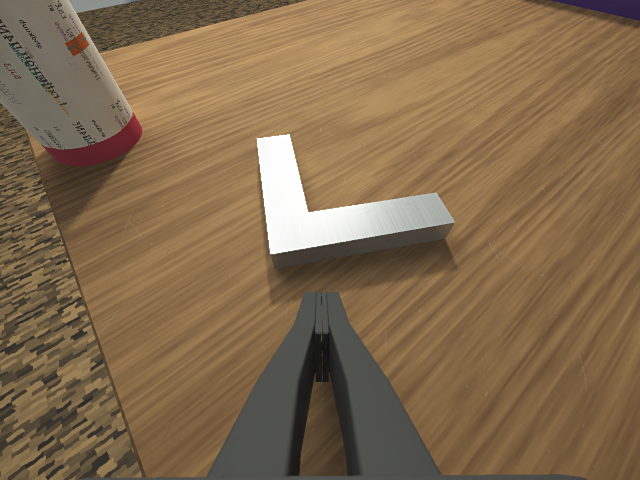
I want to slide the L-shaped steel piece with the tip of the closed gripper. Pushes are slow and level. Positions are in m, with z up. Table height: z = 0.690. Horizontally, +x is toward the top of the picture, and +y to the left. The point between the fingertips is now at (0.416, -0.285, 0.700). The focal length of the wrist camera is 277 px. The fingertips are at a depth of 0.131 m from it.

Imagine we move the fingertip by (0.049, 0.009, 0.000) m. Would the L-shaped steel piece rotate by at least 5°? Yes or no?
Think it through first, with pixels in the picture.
The push goes from (321, 311) to (304, 228).
In the picture, it goes mostly up.
The center of mass is at (322, 206).
The push's line passes left of the center of mass.
Pushing up, left of the center of mass, turns it clockwise.
Answer: Yes
